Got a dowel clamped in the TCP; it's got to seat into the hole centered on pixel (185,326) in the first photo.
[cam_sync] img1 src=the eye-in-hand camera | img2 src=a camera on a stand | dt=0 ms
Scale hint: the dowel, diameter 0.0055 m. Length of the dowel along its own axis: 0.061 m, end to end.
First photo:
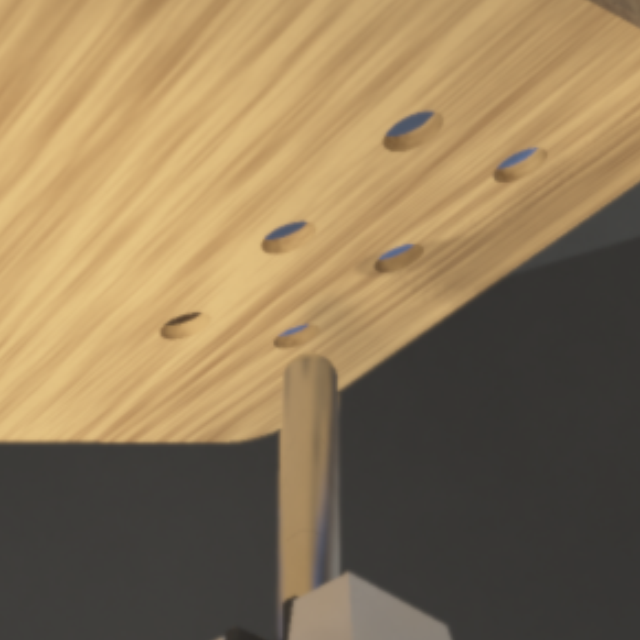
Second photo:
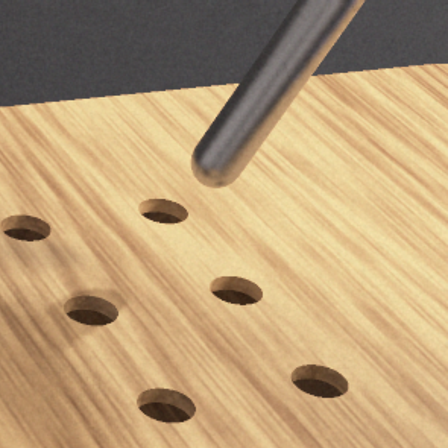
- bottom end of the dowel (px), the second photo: (202, 183)

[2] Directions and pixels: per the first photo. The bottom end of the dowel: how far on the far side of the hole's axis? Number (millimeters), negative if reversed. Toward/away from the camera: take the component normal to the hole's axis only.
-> -5
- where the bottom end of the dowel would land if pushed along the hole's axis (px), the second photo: (184, 267)

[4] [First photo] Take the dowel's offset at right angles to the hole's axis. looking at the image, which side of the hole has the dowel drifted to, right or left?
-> right
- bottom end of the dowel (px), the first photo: (310, 359)
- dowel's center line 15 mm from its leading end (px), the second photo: (288, 60)
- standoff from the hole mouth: 10 mm
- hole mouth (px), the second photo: (163, 211)
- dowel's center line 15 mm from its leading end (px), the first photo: (309, 481)

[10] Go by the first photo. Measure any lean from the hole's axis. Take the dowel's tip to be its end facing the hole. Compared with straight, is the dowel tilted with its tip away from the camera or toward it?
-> It's tilted with its tip away from the camera.

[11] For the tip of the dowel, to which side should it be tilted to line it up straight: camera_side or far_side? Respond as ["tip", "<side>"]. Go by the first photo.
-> ["tip", "camera_side"]
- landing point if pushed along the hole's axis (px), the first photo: (277, 271)
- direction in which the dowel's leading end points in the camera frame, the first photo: [0.01, -0.79, 0.61]

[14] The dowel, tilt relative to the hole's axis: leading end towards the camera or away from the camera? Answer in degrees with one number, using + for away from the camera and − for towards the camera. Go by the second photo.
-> -14
